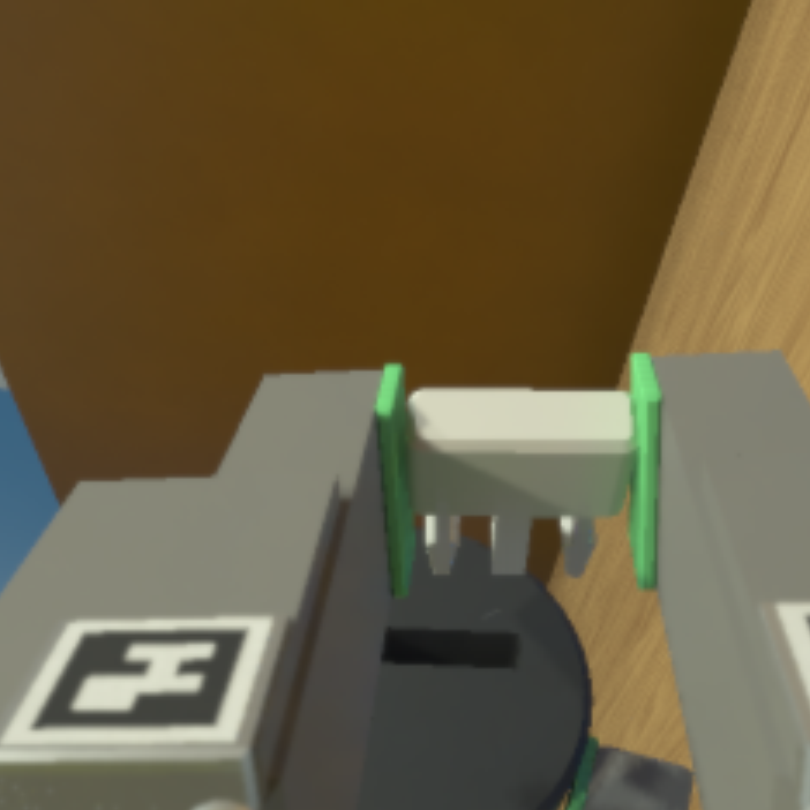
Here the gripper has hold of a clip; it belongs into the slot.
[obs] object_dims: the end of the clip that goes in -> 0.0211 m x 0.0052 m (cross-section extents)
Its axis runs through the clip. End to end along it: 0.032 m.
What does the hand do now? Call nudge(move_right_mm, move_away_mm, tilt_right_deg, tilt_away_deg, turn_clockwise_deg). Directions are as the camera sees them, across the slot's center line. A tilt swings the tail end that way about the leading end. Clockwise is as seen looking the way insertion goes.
nudge(-5.7, -4.3, 3, 0, 0)
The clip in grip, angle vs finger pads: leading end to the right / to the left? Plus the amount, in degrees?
4 deg left
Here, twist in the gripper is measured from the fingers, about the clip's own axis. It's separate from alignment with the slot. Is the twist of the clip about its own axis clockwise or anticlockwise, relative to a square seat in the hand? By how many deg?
0 deg
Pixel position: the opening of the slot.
(447, 647)
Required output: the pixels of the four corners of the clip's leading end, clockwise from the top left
(434, 540), (580, 542), (582, 577), (433, 575)
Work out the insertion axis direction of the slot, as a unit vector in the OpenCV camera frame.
[-0.01, 0.46, 0.89]
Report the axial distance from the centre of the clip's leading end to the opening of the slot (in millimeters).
21.0
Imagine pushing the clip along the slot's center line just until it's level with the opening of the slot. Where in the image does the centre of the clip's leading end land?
(491, 629)
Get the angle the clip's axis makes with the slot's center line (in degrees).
3
